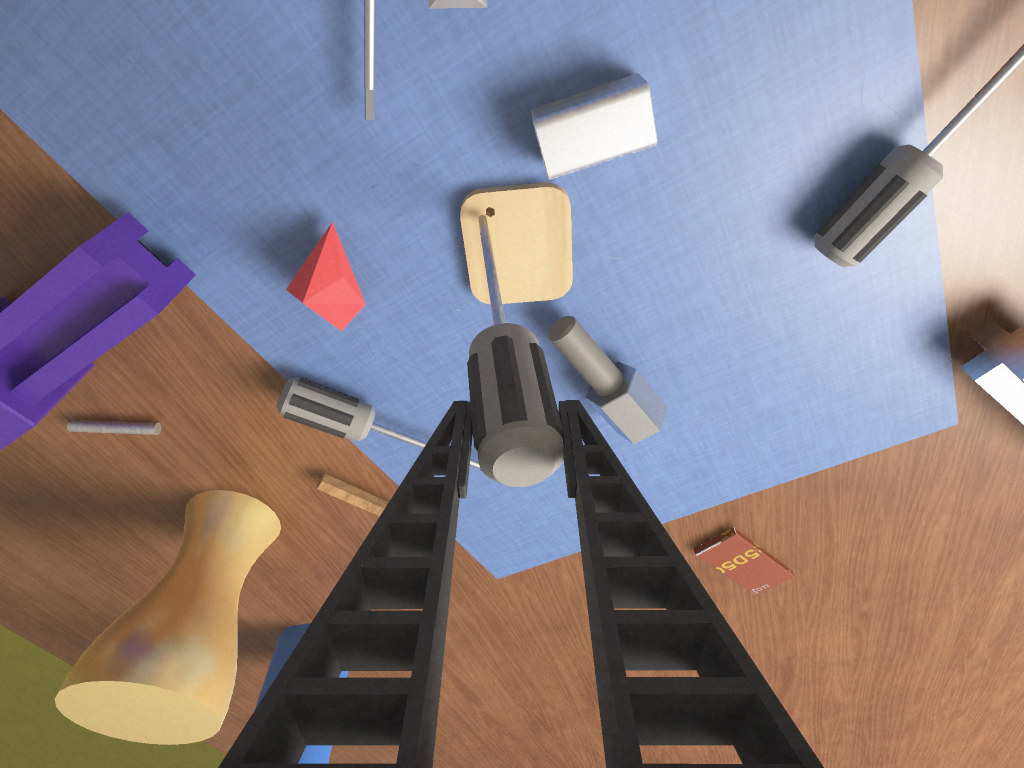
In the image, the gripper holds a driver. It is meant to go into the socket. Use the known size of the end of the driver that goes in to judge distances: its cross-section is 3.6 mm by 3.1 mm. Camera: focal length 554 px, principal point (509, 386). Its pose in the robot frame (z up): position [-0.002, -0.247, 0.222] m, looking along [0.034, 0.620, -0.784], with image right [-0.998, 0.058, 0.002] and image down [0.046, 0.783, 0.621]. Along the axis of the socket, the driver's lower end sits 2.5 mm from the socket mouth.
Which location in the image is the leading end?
(482, 218)
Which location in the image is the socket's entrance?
(489, 212)
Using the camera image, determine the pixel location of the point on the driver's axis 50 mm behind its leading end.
(493, 284)
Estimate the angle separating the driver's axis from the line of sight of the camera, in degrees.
25°
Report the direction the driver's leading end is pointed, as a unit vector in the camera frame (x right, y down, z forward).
[-0.11, -0.66, 0.74]
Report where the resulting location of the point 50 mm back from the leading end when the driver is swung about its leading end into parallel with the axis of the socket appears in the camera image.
(476, 277)
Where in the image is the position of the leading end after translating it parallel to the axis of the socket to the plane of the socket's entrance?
(482, 216)
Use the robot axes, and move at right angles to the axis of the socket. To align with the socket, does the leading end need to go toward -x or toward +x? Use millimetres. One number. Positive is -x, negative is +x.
3.0
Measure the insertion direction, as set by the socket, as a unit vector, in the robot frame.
[0.00, 0.00, -1.00]
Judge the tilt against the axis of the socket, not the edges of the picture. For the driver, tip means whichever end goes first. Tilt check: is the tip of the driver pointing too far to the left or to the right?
left
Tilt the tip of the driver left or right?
Right
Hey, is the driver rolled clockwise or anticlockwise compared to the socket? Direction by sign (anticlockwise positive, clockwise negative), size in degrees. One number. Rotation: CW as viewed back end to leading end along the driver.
-5
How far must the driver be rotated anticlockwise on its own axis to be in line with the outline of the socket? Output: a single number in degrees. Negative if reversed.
5
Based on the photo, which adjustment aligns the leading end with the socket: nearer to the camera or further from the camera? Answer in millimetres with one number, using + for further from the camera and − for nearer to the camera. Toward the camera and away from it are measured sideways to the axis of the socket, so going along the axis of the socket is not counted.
-1.9
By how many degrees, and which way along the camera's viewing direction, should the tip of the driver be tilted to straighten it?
3° away from the camera
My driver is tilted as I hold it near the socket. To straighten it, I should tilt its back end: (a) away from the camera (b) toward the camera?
b
